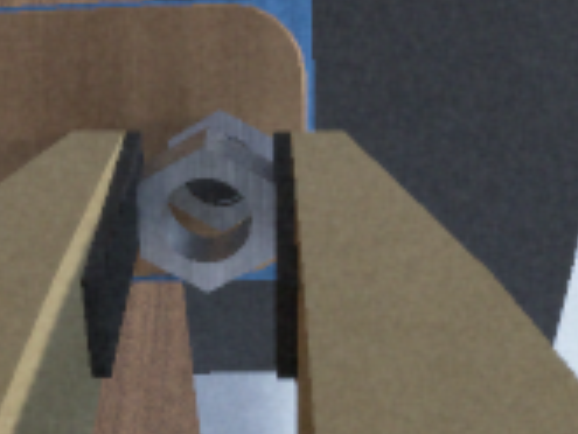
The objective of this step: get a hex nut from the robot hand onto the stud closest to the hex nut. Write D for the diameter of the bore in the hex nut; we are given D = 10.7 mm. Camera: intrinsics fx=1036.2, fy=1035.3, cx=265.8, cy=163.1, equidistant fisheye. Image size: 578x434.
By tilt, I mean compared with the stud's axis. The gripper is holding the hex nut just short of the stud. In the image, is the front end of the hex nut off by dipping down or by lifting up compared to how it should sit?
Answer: up
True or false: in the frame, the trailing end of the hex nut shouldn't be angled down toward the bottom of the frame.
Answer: True
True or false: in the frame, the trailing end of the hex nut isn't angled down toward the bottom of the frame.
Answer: False
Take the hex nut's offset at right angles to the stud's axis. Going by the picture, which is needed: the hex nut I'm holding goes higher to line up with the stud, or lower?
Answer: higher
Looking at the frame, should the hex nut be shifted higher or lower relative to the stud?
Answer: Higher
